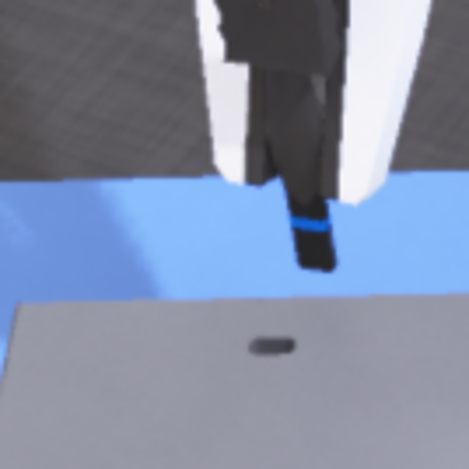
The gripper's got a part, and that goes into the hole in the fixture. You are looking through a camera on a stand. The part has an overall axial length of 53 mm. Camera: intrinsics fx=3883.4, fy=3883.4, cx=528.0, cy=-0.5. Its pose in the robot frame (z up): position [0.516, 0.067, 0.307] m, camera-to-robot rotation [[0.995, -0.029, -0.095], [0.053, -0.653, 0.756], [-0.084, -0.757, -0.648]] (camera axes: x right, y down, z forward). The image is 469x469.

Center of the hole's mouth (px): (272, 345)
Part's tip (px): (317, 265)
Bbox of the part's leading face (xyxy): [297, 256, 338, 273]
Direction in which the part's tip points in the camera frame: [0.08, 0.73, 0.68]
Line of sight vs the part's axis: 44°
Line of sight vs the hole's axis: 45°
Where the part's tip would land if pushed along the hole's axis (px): (321, 291)
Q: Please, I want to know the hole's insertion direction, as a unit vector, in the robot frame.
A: [0.00, 0.00, -1.00]
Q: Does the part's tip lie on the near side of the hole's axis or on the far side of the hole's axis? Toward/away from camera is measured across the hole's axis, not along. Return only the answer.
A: Far side
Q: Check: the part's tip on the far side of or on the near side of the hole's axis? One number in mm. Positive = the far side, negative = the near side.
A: +7.2
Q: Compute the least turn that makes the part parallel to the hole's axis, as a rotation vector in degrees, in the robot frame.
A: [-2, -1, 0]
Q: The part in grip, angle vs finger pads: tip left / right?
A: Left
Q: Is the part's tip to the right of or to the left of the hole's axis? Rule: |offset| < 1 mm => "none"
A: Right
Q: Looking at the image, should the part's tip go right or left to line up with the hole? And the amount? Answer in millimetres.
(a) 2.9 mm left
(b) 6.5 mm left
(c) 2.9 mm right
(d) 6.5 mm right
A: b
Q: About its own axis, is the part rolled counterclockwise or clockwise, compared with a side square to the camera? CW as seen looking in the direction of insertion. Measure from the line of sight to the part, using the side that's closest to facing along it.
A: Clockwise
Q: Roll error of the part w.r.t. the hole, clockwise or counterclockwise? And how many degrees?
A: Can't tell exactly from this view: somewhere between 17° clockwise and 11° counterclockwise. A closer look or another angle would help.
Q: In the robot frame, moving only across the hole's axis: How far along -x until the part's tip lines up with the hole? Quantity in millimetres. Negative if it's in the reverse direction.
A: +4.7
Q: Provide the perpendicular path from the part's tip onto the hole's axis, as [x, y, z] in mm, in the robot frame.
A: [-4.7, -8.4, 0.0]
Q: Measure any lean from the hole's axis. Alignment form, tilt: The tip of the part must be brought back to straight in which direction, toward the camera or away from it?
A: The tip must be brought back 2° toward the camera.
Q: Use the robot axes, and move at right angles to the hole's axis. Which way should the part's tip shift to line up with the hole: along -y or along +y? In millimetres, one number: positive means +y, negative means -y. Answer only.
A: -8.4
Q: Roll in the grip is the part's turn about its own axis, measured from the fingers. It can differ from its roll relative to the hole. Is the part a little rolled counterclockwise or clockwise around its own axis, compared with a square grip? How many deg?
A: Can't tell exactly from this view: probably between 19° clockwise and 9° counterclockwise. A closer look or another angle would help.
